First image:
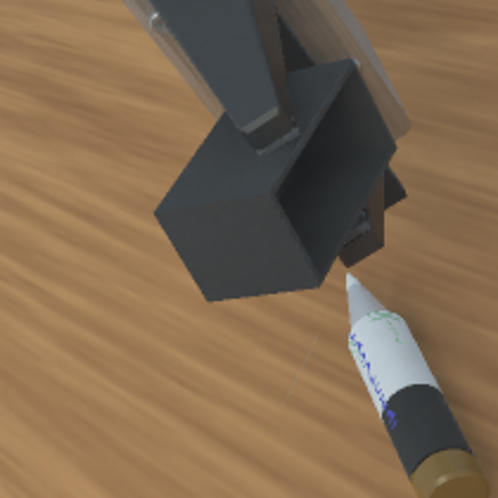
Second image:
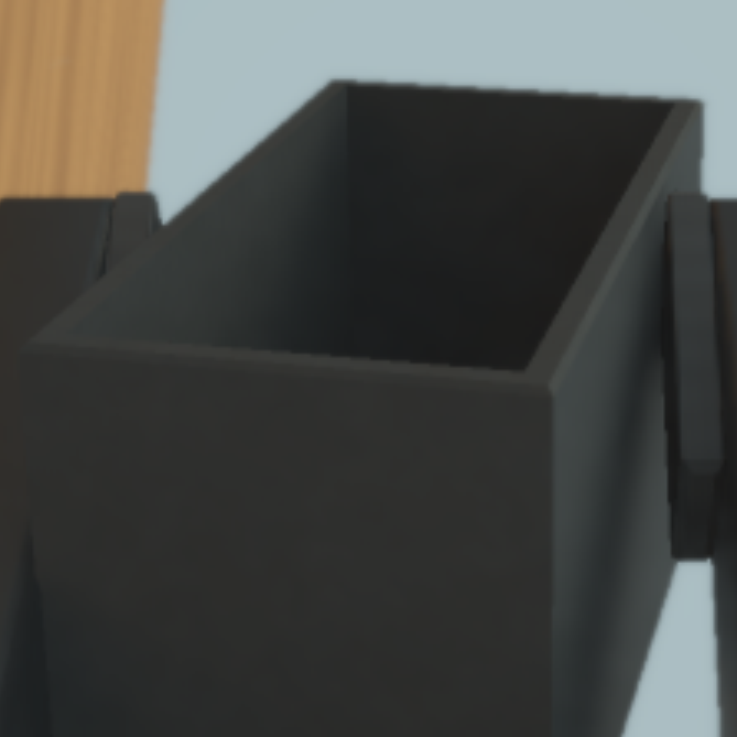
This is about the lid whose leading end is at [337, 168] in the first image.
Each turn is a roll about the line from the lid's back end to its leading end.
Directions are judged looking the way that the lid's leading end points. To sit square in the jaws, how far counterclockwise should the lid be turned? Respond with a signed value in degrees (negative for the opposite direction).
-12

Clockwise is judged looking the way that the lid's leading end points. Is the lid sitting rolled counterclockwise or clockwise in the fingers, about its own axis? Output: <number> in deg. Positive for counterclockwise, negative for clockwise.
+12

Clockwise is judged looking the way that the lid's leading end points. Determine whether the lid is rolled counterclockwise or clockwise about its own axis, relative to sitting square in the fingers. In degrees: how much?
Counterclockwise, 12°
